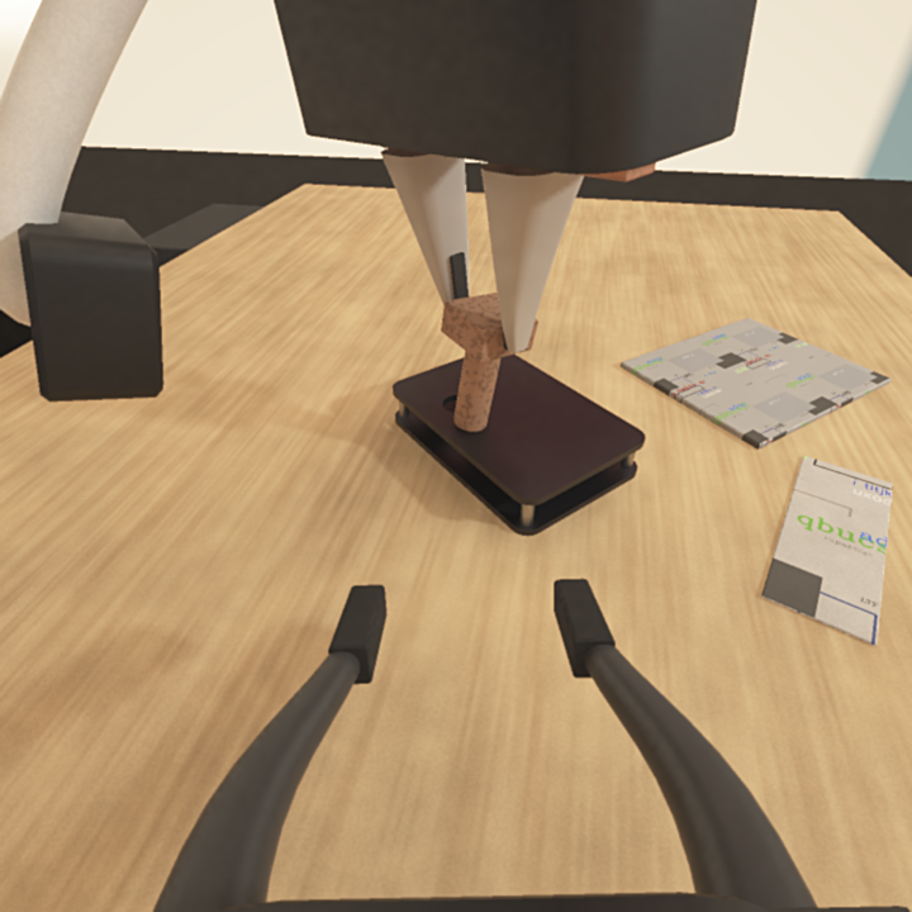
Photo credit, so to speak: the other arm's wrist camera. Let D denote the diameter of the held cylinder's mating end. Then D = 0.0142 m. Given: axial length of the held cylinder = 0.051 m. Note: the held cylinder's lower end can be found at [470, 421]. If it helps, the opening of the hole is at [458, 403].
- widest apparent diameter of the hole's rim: 33 px
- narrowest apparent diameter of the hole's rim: 18 px
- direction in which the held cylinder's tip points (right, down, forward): [-0.14, 0.76, 0.63]
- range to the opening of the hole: 25.0 cm
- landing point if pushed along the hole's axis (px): [470, 423]

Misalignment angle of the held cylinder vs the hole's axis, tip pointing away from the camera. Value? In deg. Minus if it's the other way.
0.7

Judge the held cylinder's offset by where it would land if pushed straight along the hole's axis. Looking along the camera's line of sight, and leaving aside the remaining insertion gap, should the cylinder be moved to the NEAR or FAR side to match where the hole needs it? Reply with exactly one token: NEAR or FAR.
FAR

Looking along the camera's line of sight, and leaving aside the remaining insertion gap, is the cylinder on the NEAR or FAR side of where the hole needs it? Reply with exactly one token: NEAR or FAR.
NEAR

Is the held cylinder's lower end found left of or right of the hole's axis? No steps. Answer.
right

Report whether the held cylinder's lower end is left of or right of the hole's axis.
right

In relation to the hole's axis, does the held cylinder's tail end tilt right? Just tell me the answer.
yes
